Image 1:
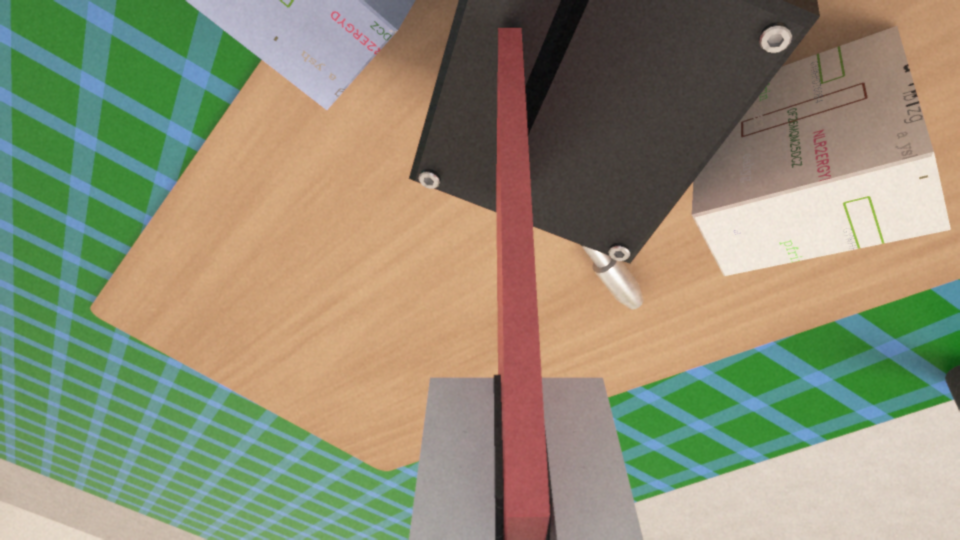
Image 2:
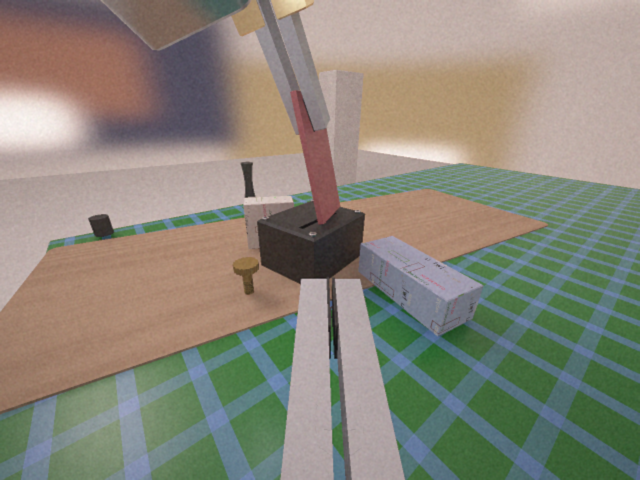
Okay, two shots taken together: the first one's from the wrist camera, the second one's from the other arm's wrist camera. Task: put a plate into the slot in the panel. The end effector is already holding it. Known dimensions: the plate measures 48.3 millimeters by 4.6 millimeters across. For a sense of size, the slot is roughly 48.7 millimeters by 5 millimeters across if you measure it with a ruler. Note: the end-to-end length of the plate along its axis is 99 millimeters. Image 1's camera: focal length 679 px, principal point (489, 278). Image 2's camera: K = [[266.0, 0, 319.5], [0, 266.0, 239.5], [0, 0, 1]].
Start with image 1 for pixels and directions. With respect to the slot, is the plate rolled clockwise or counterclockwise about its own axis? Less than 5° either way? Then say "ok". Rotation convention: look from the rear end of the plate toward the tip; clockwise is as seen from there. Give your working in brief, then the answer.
Across its tip, its midline runs from (497, 126) to (517, 126)
Matched to the slot, that would run from (497, 123) to (517, 128)
So it's rolled about 17° counterclockwise
So: Counterclockwise

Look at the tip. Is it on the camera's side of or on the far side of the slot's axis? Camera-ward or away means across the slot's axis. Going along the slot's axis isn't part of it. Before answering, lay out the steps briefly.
Image 1: tip at (507, 126), slot at (540, 80)
Image 2: tip at (330, 214), slot at (318, 219)
Let g be the gap along the axis, d the offset away from image 1's camera, and s the offset to the right in image 1
s ≈ -3.8 mm
In image 1 it looks 11.6 mm out along the axis: 0.57 g + 0.82 d + 0.02 s = 11.6
In image 2 it looks 4.9 mm out along the axis: 0.93 g + 0.3 d + 0.2 s = 4.9
Solving: g = 1.9 mm, d = 12.9 mm
So: Far side

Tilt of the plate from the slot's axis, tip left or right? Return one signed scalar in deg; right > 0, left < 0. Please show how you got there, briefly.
Tip at (507, 126)
50 mm back along its center line: (512, 298)
If it were straight, that would be at (450, 294)
The difference has a component of 59.7 px right
At about 5.54 px/mm, that's 59.7 / 5.54 = 10.8 mm
Its rear end leans asin(10.8 / 50) = 12° that way, so its tip points left
So: -12

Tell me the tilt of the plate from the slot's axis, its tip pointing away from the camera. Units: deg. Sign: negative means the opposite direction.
+3

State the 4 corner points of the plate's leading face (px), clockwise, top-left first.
(498, 27), (521, 27), (514, 204), (496, 204)

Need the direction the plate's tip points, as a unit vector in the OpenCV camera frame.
[0.00, -0.76, 0.65]

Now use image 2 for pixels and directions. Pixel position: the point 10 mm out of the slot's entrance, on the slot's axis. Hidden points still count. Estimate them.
(319, 209)

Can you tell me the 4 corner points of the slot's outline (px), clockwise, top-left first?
(298, 227), (332, 212), (336, 213), (302, 229)

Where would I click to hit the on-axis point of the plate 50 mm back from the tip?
(319, 157)

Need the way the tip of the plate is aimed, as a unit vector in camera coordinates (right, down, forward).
[0.20, 0.91, 0.36]

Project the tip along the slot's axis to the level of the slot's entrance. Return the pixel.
(330, 216)

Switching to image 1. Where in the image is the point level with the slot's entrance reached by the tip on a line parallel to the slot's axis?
(508, 121)
